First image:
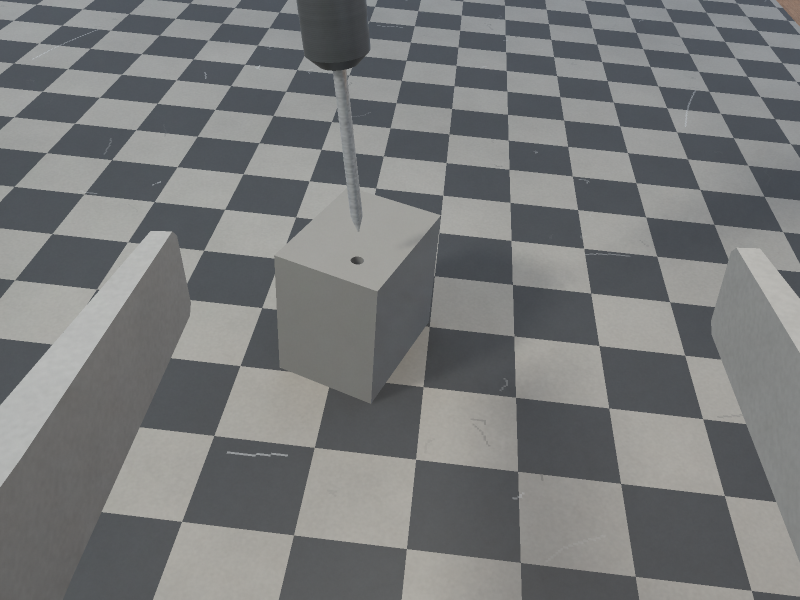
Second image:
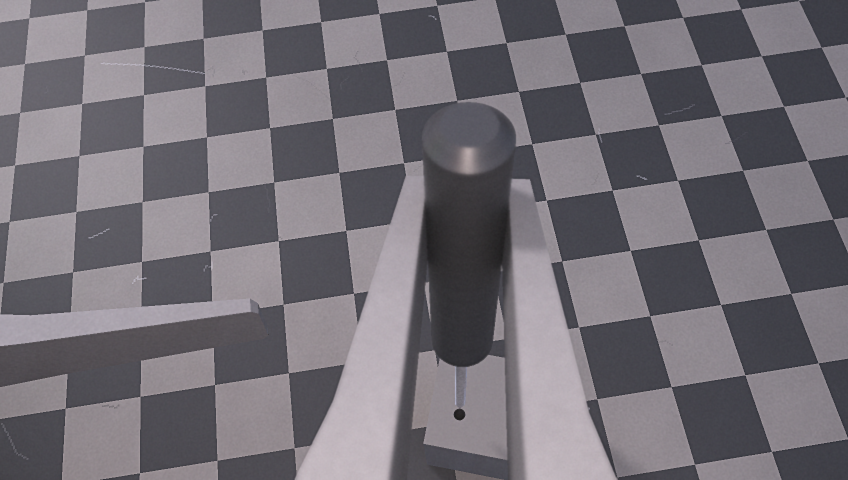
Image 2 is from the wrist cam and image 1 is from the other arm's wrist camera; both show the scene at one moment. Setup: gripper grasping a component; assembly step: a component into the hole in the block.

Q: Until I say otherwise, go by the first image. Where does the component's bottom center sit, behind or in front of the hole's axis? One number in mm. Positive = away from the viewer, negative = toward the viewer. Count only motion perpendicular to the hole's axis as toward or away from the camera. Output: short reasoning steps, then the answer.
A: Bottom at [358, 231], hole at [357, 260]
Gap along the axis ≈ 6.7 mm
Pushed straight in, it lands at [357, 260]
Its miss has a component of 0.0 px away from the viewer
Scale that way ≈ 3.09 px/mm
Offset = 0.0 / 3.09 = 0.0 mm
Answer: 0.0
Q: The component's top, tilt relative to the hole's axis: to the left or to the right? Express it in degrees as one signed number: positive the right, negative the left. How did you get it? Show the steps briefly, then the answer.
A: Bottom at [358, 231]
30 mm back along its center line: [340, 73]
If it were straight, that would be at [363, 76]
The difference has a component of 24.1 px to the left
At about 6.2 px/mm, that's 24.1 / 6.2 = 3.9 mm
Its top leans asin(3.9 / 30) = 7° that way, so its bottom points to the right
Answer: -7
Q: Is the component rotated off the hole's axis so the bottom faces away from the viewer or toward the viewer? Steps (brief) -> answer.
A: If it were straight, the component would be seen about 56° from end-on
It's seen about 59° from end-on
Its top leans 59 - 56 = 3° away from the viewer, so its bottom points toward the viewer
Answer: toward
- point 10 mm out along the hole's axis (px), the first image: [358, 216]
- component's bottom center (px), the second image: [459, 407]
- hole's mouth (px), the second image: [459, 414]
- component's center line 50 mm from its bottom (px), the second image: [463, 292]
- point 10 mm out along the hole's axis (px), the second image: [460, 404]
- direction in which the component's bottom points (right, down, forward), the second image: [0.03, 0.54, 0.84]
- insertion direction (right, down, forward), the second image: [0.03, 0.43, 0.90]
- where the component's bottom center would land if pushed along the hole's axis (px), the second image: [459, 414]
